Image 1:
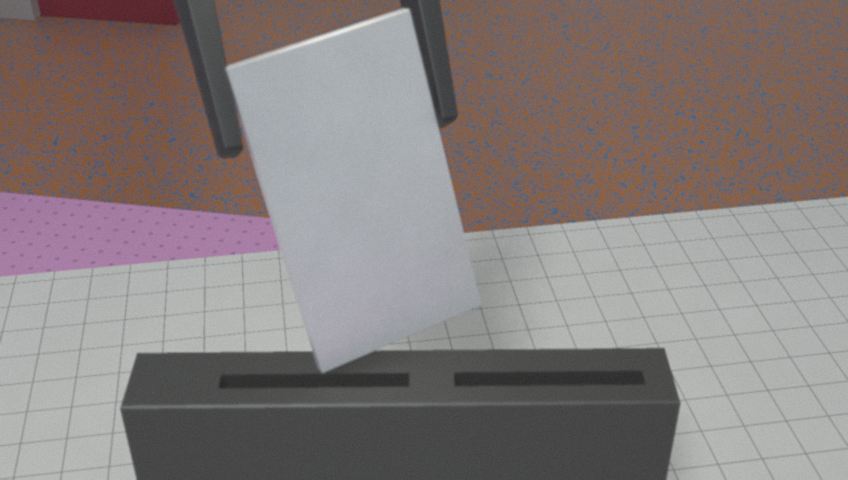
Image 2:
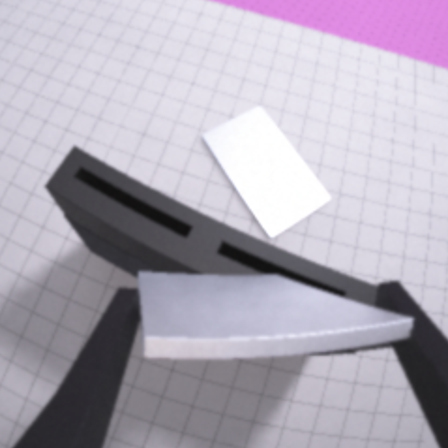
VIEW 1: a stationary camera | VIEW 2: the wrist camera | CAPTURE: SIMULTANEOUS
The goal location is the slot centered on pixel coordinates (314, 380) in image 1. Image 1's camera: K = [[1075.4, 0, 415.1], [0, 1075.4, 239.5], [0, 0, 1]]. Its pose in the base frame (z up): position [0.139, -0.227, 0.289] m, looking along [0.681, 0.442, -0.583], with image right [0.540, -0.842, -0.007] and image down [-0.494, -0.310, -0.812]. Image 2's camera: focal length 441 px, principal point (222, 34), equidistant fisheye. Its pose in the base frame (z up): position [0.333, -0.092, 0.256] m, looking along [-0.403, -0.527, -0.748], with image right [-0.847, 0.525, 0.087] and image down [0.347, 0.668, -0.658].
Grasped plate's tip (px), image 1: (401, 336)
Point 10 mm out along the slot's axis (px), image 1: (311, 350)
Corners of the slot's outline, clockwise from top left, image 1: (221, 374), (409, 372), (409, 386), (218, 388)
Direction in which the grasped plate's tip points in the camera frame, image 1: [0.24, 0.90, 0.37]
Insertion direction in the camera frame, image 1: [0.01, 0.81, 0.58]
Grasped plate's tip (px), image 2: (208, 280)
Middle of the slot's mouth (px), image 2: (282, 274)
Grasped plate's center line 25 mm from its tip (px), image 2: (223, 292)
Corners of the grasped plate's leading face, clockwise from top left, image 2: (138, 271), (276, 274), (275, 284), (137, 281)
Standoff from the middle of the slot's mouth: 3 mm
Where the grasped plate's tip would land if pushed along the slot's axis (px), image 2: (208, 281)
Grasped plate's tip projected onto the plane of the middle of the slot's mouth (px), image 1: (401, 345)
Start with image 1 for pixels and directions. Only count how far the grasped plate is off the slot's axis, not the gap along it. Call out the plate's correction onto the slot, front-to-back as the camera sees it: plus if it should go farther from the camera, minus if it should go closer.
-11 mm
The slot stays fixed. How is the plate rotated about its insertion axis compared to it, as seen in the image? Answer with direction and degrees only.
counterclockwise 25 degrees
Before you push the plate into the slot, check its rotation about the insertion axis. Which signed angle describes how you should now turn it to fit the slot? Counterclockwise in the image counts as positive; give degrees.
-25°
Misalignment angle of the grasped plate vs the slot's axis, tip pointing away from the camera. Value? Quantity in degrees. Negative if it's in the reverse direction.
-14
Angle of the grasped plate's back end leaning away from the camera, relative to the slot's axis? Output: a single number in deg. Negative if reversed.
14
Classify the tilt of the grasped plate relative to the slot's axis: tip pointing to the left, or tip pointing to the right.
Right
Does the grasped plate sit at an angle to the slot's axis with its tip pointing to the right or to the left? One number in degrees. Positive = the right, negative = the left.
12
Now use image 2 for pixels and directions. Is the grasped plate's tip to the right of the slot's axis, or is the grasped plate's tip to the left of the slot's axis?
Left
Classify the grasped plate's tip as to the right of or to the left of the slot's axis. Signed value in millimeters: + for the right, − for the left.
-25
